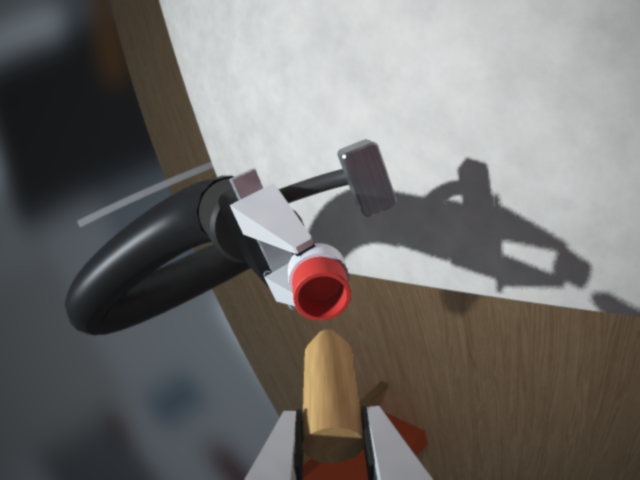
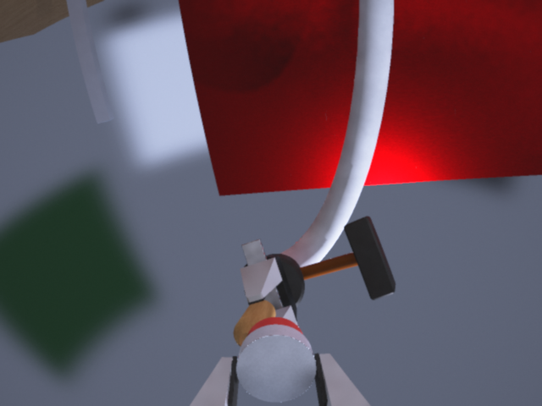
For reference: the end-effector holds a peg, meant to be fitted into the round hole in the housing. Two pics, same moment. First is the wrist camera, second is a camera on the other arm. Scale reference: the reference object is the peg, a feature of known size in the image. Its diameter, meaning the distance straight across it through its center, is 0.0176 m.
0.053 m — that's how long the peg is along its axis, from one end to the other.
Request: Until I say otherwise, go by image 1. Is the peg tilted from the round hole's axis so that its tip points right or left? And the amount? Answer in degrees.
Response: Right, 4°

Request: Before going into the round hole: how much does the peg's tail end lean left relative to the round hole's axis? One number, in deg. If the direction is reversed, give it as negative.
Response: 4

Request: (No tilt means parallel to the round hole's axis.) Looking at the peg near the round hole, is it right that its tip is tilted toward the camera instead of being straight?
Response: No

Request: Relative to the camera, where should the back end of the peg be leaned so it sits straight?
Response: Away from the camera

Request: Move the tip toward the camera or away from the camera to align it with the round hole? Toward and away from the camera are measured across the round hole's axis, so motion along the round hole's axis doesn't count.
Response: Toward
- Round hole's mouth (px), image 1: (322, 297)
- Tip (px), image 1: (327, 337)
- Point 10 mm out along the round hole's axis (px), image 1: (325, 311)
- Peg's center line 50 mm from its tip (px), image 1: (332, 437)
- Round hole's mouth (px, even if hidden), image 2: (275, 343)
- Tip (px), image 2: (248, 341)
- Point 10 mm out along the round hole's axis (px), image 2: (275, 334)
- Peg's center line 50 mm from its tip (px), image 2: (260, 314)
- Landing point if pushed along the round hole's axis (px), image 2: (246, 351)
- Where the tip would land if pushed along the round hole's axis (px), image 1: (324, 321)

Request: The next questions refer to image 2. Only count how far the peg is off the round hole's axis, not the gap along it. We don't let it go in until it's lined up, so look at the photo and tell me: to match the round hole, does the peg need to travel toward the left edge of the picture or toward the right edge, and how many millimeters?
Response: Toward the right edge, 11.5 mm

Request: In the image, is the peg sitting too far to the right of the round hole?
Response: No
